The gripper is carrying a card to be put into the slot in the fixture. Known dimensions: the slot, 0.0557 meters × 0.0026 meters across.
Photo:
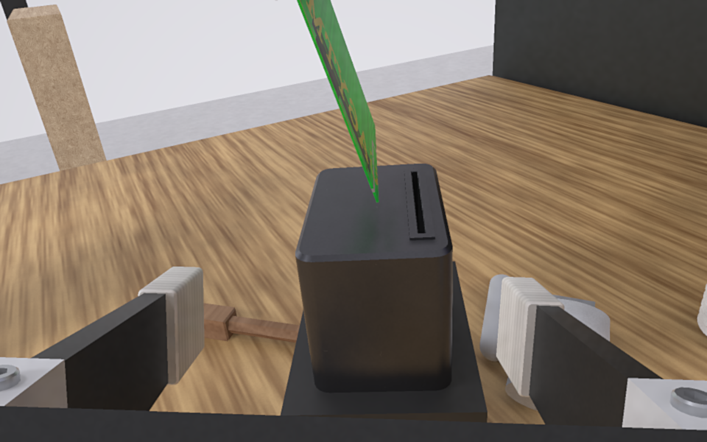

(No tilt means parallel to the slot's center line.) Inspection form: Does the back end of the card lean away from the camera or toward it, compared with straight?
The back end leans 13° toward the camera.
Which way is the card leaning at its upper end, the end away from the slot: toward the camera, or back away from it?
Toward the camera
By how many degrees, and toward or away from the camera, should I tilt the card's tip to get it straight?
13 degrees, toward the camera.
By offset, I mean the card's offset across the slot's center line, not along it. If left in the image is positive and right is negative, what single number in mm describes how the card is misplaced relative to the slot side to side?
+15.9 mm
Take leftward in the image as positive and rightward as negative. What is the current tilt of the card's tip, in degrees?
-13°
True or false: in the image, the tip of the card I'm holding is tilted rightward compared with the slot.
True
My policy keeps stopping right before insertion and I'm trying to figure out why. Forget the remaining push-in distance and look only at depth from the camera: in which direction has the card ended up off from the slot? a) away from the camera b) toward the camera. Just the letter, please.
a
